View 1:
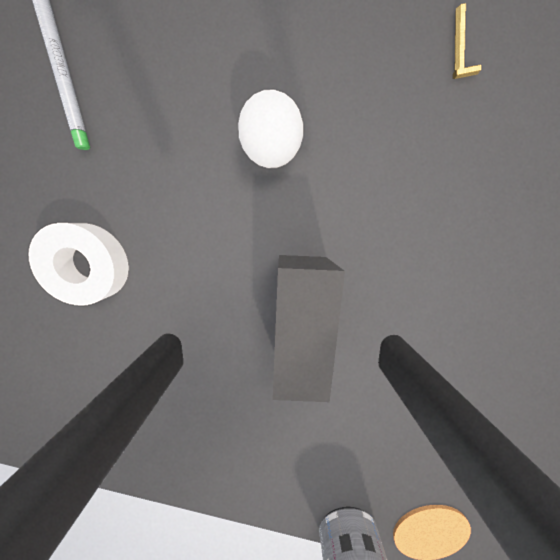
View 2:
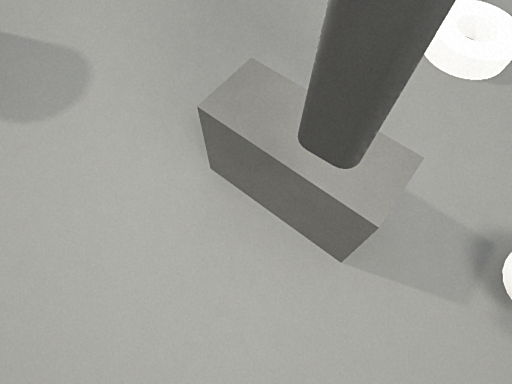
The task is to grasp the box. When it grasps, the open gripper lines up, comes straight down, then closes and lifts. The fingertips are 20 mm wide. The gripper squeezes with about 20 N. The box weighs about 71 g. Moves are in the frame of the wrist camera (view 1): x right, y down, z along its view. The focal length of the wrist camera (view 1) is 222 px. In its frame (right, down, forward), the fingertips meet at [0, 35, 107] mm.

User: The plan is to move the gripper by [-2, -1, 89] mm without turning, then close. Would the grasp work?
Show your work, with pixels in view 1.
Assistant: Open fingertips: [224, 318] and [331, 318]
Their height above the table: 24 mm
Way in: clear.
The fingers overlap it by 39 mm from their tips.
Width at the pads: 43 mm
Once gripped, the pads press on it head-on.
Weight: about 71 g
Center of mass: [301, 321], 1 mm horizontally from the middle of where it's gripped
The pads can hold that.
Answer: Yes.

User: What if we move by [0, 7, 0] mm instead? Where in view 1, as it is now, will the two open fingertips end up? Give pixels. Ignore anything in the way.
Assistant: [182, 365] and [378, 367]

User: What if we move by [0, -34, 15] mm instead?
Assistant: [195, 281] and [366, 282]

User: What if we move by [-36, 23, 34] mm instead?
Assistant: [149, 371] and [298, 372]
